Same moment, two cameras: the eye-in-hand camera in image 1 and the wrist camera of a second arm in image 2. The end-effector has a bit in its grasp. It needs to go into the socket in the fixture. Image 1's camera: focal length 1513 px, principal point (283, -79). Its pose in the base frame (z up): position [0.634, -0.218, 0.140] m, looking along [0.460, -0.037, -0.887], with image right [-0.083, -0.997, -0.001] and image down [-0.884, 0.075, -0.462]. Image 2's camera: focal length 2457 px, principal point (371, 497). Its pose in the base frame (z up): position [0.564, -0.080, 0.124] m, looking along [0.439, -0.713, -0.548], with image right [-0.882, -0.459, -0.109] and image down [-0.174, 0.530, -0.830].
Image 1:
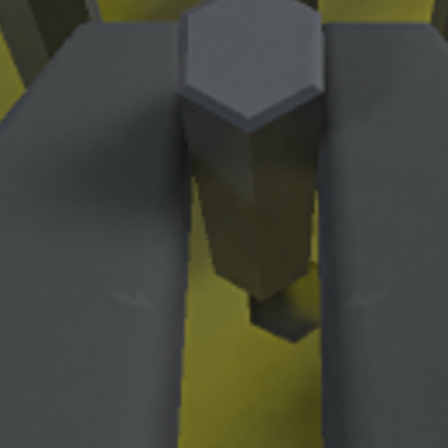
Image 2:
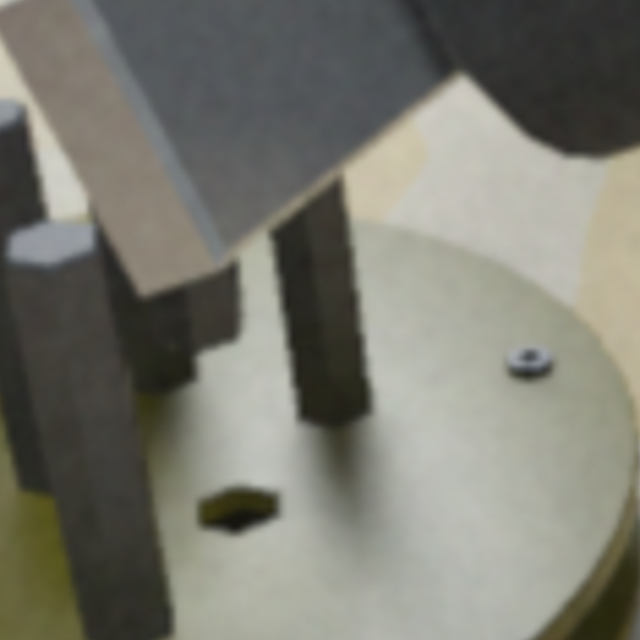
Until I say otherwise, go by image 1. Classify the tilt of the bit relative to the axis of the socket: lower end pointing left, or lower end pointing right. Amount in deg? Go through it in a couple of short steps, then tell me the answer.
Lower end at (262, 247)
30 mm back along its center line: (255, 131)
If it were straight, that would be at (254, 104)
The difference has a component of 0.7 px right
At about 17.94 px/mm, that's 0.7 / 17.94 = 0.0 mm
Its tail end leans asin(0.0 / 30) = 0° that way
Answer: 0°
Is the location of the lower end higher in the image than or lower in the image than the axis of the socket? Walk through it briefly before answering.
Lower end at (262, 247), socket at (290, 295)
Gap along the axis ≈ 18.3 mm
Pushed straight in, it lands at (265, 306)
Its miss has a component of 10.4 px down in the image
Scale that way ≈ 11.8 px/mm
Offset = 10.4 / 11.8 = 0.9 mm
Answer: Lower
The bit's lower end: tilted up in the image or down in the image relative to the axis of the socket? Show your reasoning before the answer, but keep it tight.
Lower end at (262, 247)
30 mm back along its center line: (255, 131)
If it were straight, that would be at (254, 104)
The difference has a component of 26.1 px down in the image
At about 16.87 px/mm, that's 26.1 / 16.87 = 1.5 mm
Its tail end leans asin(1.5 / 30) = 3° that way, so its lower end points up in the image
Answer: Up
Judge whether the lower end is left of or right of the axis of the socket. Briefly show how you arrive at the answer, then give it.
Lower end at (262, 247), socket at (290, 295)
Gap along the axis ≈ 18.3 mm
Pushed straight in, it lands at (265, 306)
Its miss has a component of 24.9 px left
Scale that way ≈ 11.85 px/mm
Offset = 24.9 / 11.85 = 2.1 mm
Answer: Left
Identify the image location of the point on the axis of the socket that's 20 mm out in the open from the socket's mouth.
(290, 229)
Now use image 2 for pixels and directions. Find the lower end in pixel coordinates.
(200, 333)
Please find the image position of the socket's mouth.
(238, 509)
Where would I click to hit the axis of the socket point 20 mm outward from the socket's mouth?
(203, 300)
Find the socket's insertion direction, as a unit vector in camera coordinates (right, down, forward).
[0.11, 0.83, 0.55]
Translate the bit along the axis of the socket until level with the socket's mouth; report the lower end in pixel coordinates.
(232, 524)
